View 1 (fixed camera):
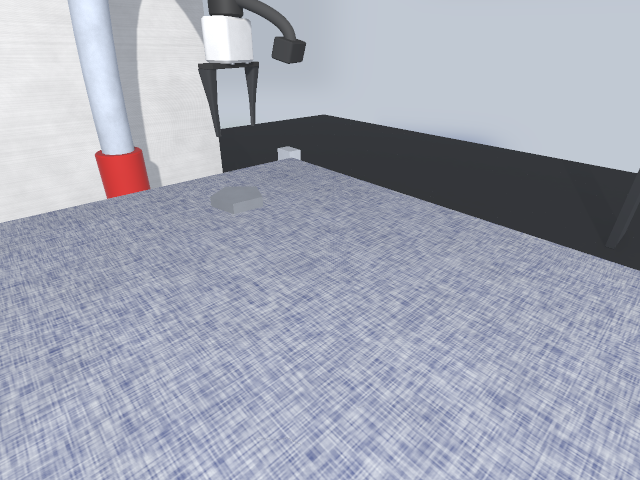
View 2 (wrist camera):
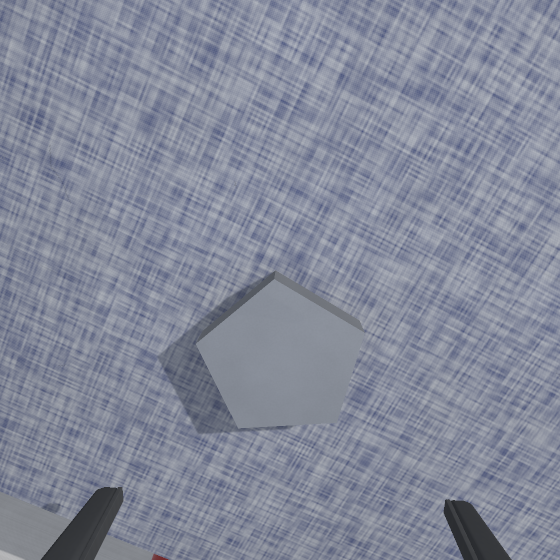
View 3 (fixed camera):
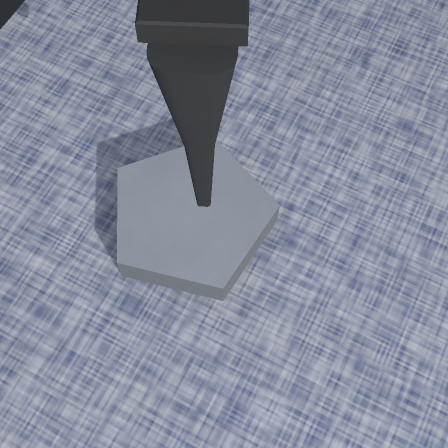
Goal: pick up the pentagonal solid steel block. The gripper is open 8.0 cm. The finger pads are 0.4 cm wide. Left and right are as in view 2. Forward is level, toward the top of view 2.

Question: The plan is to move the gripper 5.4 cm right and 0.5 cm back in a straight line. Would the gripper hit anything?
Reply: No
